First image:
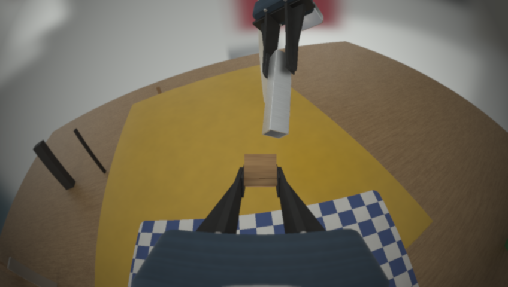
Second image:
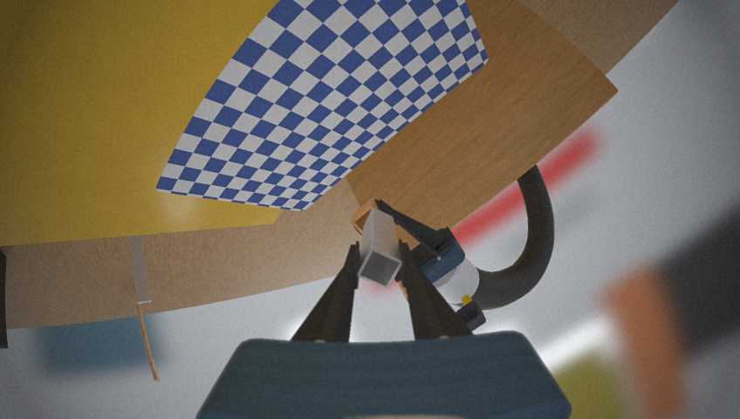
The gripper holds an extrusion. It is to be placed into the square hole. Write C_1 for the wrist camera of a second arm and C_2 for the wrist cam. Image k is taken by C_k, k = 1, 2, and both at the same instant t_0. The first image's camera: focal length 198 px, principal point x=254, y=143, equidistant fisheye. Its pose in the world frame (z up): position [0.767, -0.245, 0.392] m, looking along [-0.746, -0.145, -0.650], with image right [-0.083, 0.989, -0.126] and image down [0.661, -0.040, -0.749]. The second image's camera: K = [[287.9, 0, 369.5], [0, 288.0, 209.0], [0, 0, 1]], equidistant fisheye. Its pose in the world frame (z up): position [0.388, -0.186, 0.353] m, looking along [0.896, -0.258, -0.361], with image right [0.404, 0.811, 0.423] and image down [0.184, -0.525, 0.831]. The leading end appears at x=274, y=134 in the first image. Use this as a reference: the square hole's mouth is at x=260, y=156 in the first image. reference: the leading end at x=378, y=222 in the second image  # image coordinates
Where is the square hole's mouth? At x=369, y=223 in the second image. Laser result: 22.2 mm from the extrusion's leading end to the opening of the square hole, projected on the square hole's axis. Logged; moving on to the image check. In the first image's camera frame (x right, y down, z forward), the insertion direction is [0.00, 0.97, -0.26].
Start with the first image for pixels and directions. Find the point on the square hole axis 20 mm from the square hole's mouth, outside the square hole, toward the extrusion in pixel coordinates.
x=260, y=136
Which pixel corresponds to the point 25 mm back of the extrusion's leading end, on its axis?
x=276, y=110
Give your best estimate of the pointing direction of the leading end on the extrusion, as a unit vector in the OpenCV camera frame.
[-0.11, 0.96, -0.25]
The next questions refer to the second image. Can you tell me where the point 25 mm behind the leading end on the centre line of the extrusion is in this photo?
x=378, y=230
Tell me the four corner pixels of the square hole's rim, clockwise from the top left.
x=354, y=222, x=370, y=209, x=384, y=224, x=368, y=237
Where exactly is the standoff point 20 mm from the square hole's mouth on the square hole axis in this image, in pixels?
x=367, y=231
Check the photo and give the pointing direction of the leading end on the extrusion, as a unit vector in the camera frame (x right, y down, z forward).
[0.02, -0.24, 0.97]
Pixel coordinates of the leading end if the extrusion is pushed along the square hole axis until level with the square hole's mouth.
x=379, y=213
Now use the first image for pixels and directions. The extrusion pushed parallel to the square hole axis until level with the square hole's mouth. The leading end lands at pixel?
x=275, y=157
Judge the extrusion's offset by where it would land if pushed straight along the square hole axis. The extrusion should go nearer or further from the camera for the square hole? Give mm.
Nearer, 1.6 mm.
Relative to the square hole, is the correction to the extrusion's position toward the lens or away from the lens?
Toward the lens
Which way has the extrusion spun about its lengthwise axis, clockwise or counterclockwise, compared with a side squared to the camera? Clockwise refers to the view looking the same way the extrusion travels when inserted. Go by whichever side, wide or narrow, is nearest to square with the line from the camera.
Counterclockwise
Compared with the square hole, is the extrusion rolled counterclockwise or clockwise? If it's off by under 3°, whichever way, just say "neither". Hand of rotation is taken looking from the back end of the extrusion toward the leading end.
Counterclockwise
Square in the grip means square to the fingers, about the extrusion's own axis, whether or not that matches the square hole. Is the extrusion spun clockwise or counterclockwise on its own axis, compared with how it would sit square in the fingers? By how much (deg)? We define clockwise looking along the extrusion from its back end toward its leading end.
Clockwise, 28°
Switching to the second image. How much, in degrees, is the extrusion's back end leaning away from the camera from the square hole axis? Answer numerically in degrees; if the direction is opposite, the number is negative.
-5
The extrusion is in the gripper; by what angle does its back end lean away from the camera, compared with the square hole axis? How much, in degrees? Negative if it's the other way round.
-5
